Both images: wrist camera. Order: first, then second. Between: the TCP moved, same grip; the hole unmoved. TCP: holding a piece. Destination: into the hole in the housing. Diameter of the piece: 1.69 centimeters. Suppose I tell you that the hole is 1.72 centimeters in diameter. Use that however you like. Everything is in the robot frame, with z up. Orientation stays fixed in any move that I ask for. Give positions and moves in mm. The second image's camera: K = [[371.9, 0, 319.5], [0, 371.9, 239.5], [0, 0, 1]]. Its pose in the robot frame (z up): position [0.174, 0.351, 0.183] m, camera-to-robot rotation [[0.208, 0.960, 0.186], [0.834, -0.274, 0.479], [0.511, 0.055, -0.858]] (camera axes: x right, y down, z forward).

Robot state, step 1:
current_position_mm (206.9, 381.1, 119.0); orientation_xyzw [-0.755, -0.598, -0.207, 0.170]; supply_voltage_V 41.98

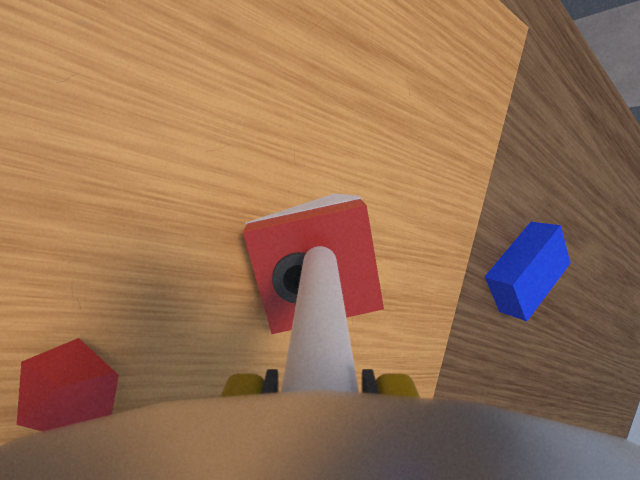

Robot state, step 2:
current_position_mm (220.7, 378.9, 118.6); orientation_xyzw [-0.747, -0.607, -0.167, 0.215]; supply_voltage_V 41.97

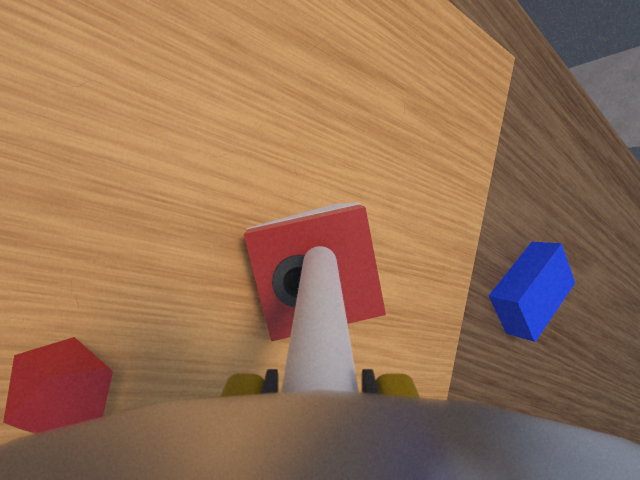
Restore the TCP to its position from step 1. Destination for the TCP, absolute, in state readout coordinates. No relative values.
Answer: (206.9, 381.1, 119.0)
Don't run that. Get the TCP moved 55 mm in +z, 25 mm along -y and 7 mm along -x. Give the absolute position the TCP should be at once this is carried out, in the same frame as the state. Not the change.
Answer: (213.7, 353.9, 173.6)
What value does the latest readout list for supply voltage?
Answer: 41.97 V
